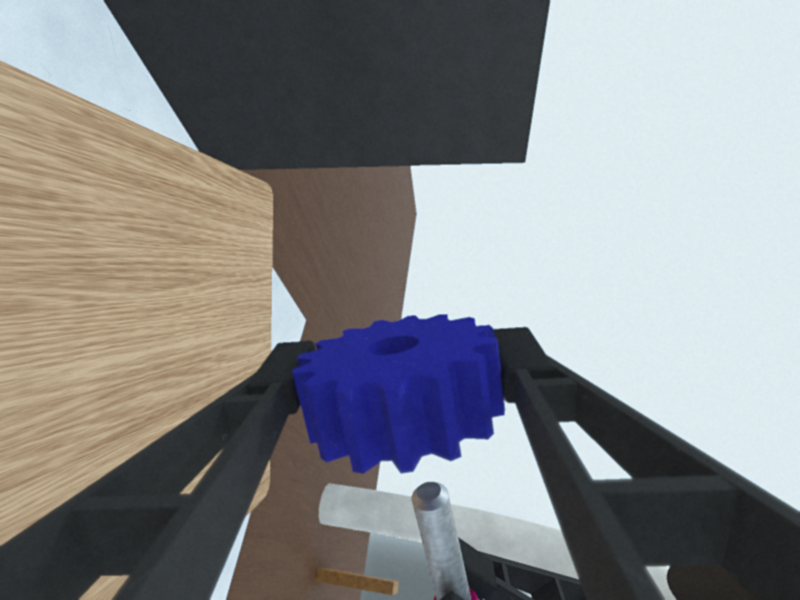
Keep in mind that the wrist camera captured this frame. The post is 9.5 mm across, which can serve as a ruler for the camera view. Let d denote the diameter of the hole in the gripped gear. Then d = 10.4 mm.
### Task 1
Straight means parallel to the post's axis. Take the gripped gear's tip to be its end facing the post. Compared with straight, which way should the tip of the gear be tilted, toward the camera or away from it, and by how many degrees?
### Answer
Away from the camera, 5°
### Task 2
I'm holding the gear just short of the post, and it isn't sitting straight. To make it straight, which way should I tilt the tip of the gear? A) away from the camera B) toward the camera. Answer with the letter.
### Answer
A
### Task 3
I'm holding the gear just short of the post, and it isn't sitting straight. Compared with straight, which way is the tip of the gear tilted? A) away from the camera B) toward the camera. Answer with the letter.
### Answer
B
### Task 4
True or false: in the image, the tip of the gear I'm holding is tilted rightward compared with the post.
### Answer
False
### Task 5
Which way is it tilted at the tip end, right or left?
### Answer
left
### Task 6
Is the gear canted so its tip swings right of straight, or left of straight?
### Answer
Left
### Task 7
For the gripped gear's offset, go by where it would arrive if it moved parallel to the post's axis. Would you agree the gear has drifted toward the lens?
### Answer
Yes
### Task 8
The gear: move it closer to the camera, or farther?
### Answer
Farther
